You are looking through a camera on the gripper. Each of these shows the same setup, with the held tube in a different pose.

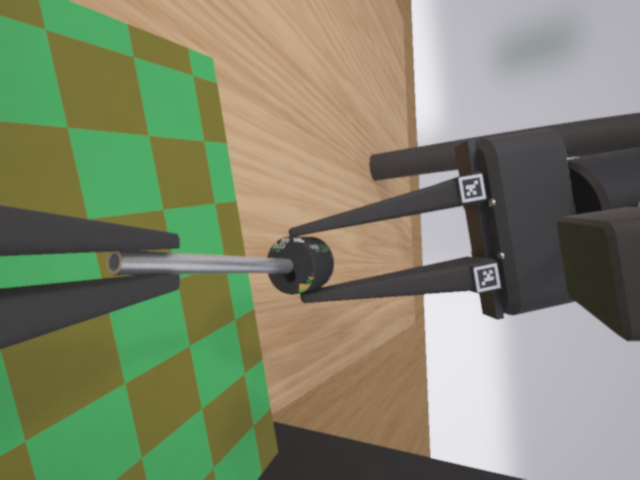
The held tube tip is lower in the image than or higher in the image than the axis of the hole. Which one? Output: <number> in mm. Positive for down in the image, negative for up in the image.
-6
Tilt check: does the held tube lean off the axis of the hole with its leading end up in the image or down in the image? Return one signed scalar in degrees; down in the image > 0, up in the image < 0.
5

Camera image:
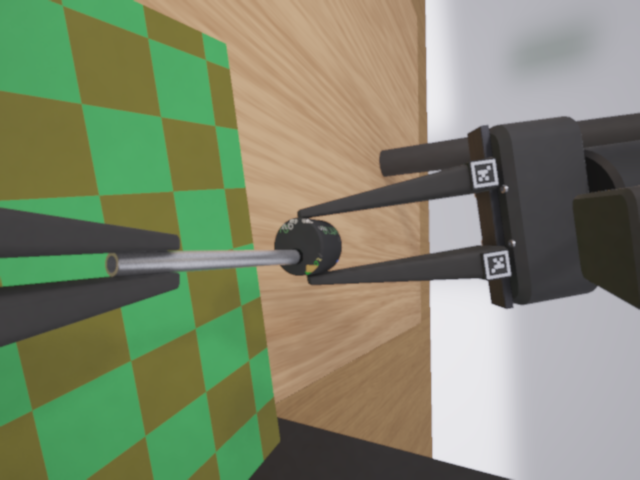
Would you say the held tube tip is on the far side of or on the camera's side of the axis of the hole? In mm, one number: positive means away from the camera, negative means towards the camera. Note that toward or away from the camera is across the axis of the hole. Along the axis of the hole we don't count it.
0
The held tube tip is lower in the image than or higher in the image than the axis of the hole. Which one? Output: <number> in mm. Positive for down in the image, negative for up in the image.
0
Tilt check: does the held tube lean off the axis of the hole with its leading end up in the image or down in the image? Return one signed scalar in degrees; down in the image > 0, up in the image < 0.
1

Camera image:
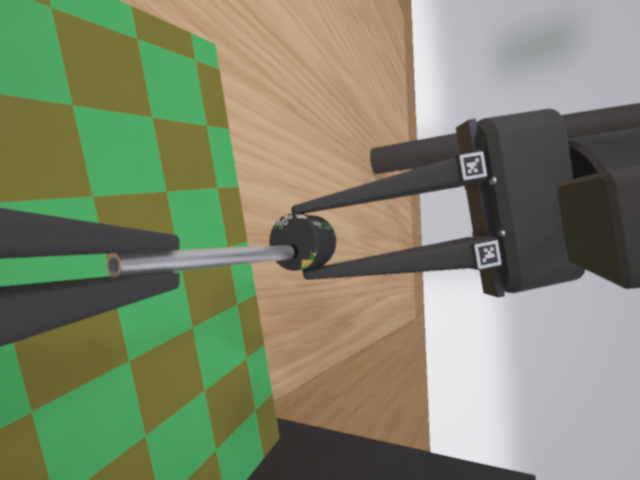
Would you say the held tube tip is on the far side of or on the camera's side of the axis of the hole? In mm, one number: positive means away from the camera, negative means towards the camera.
0
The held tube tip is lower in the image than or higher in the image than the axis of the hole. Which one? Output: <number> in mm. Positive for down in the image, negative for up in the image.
0
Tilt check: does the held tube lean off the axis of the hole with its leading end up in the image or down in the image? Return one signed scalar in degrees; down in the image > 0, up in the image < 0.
0

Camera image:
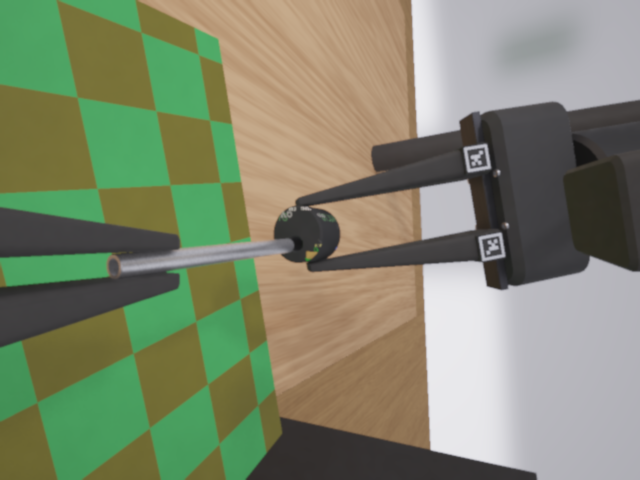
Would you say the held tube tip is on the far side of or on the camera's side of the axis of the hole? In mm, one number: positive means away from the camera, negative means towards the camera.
2
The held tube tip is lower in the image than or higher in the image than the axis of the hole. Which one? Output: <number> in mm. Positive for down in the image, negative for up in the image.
1
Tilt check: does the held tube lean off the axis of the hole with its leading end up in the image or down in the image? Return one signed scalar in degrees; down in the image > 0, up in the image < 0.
-2

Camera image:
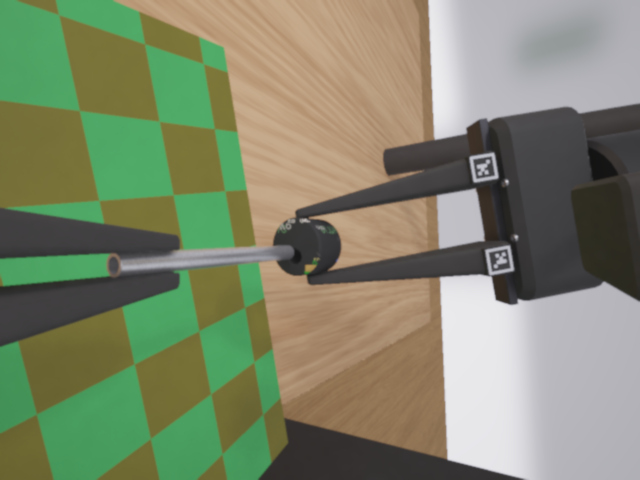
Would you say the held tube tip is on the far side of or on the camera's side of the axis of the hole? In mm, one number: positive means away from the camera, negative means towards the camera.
3
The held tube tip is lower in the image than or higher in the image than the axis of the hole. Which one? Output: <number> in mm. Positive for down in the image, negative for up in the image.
-3
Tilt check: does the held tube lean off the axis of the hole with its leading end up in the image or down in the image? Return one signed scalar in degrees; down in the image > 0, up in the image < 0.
0

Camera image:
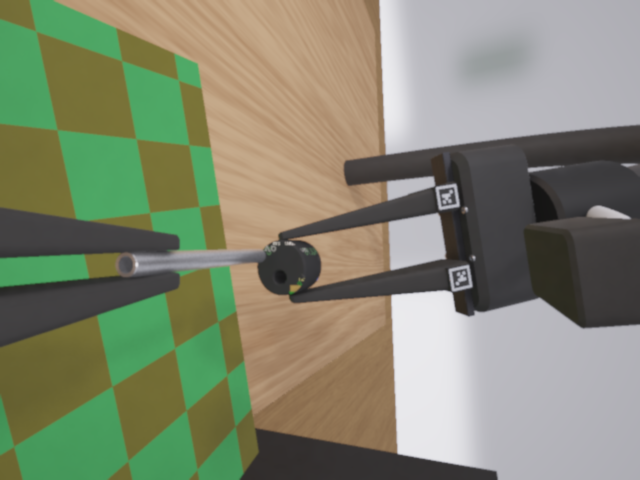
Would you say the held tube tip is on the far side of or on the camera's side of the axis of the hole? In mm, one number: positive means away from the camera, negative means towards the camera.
7
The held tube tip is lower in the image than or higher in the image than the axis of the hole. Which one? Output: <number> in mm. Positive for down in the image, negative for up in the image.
-15

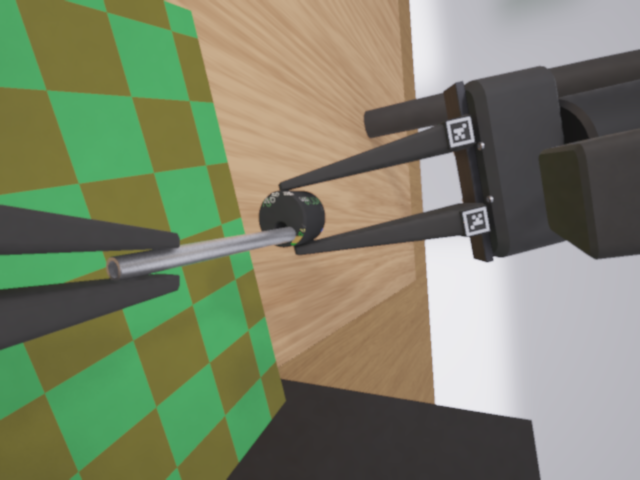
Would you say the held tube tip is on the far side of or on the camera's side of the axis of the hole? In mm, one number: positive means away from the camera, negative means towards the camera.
-8
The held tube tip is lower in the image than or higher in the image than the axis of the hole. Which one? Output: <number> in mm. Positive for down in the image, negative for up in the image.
4
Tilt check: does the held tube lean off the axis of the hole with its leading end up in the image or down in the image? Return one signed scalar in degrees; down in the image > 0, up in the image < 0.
0

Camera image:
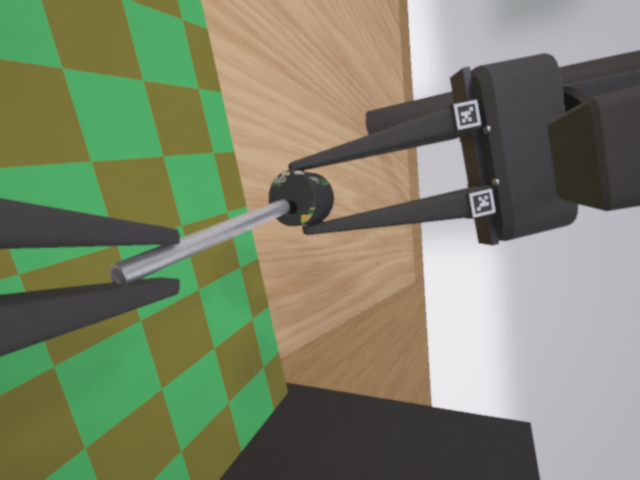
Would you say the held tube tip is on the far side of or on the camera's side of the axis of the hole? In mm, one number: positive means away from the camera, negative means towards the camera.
-2
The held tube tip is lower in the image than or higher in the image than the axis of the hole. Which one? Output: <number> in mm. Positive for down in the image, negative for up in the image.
-1
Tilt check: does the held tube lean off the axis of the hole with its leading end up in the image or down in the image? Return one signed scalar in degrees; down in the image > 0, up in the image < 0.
-12
